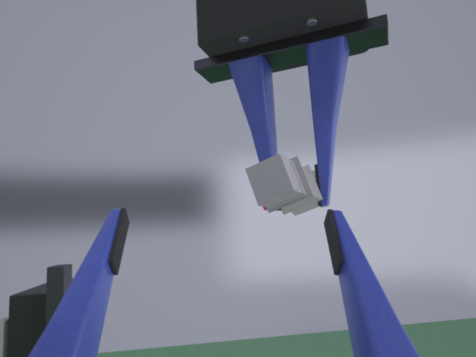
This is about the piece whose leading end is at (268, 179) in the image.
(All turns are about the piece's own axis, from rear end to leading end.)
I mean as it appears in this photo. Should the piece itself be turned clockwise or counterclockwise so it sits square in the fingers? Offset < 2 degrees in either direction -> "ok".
Clockwise
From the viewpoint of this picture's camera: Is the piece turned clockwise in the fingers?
No
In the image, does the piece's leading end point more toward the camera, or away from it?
Toward
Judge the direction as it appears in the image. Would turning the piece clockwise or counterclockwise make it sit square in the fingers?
Clockwise
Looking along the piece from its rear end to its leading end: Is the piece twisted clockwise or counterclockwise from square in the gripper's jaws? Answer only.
Clockwise
